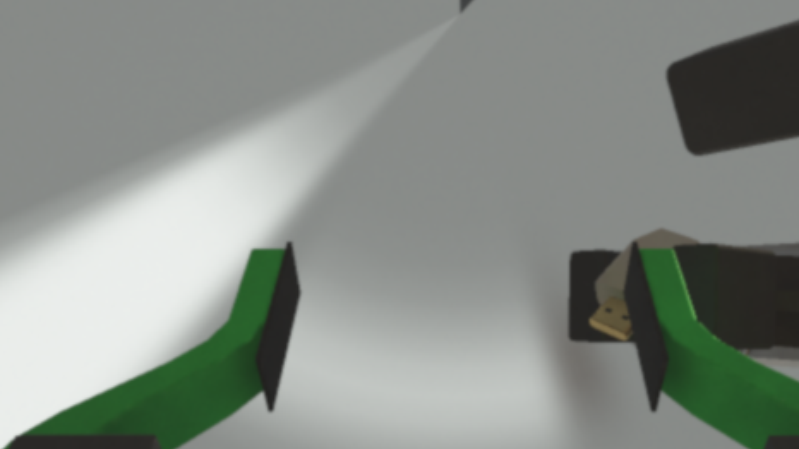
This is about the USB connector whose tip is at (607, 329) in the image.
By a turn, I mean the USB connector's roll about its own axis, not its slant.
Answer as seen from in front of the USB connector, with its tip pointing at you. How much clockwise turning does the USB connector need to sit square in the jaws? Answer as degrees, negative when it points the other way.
-25
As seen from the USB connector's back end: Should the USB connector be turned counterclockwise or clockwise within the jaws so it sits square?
Clockwise
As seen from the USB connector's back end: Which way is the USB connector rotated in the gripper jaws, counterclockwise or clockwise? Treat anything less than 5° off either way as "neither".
Counterclockwise
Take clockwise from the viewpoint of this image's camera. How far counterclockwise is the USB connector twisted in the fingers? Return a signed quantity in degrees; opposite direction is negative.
-25
